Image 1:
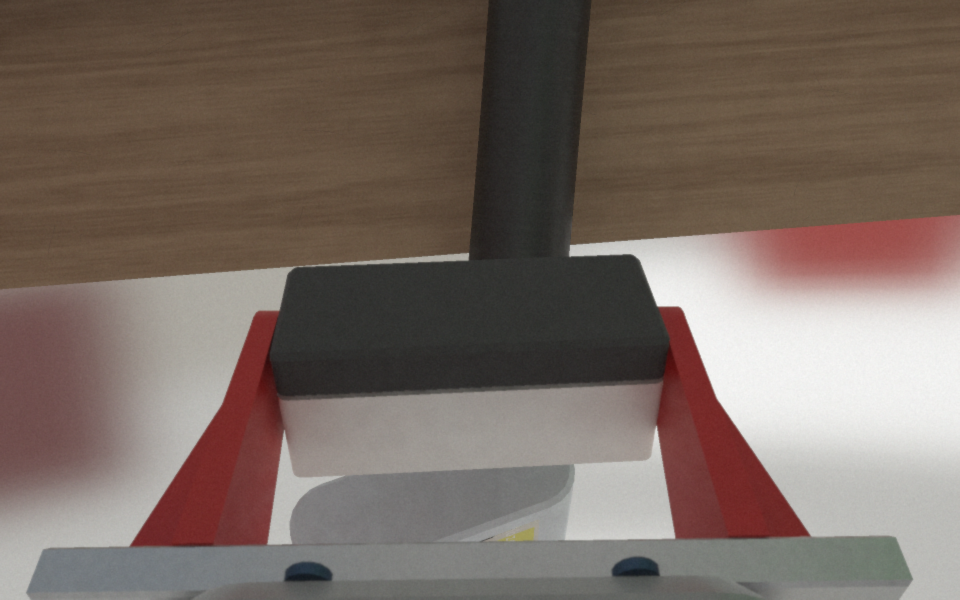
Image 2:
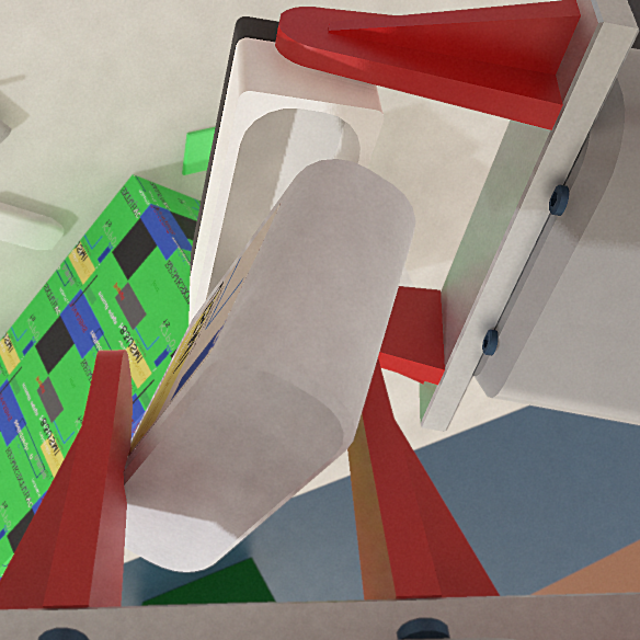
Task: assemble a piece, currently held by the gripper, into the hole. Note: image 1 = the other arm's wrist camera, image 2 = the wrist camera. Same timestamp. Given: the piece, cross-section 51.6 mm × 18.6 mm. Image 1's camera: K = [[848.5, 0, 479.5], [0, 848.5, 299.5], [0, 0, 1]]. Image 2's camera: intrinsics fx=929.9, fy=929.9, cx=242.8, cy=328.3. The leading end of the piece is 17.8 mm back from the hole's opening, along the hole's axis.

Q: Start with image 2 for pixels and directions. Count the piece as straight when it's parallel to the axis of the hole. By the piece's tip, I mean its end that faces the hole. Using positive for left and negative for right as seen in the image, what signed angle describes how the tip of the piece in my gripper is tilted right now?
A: -19°
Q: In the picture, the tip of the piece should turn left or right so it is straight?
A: left
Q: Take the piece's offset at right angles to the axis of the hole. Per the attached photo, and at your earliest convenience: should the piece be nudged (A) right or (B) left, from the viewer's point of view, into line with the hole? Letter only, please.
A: B
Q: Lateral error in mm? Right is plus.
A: 2.1 mm
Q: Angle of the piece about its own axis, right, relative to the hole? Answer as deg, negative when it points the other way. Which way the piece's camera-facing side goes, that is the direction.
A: 16
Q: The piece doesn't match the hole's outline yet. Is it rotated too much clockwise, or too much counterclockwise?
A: It's rotated too much clockwise.
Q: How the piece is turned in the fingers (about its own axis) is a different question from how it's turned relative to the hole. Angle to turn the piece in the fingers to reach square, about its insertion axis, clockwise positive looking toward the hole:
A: -28°
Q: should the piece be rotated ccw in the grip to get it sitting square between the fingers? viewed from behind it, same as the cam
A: yes
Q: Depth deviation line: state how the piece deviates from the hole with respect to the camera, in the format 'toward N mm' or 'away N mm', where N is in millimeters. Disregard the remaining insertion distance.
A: toward 6.5 mm
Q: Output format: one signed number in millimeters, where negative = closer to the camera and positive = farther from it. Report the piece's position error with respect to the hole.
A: -6.5
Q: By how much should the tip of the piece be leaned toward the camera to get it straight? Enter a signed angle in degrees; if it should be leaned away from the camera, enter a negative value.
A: 3°
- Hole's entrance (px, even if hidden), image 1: [470, 417]
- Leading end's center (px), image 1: [433, 493]
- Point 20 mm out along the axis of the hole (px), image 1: [472, 498]
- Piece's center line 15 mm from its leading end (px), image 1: [439, 523]
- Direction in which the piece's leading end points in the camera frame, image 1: [-0.03, -0.57, -0.82]
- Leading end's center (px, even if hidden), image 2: [292, 281]
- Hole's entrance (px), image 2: [276, 238]
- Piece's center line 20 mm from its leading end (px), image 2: [254, 372]
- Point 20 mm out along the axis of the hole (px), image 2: [282, 321]
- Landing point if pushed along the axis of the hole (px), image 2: [285, 208]
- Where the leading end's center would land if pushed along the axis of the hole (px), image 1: [429, 420]
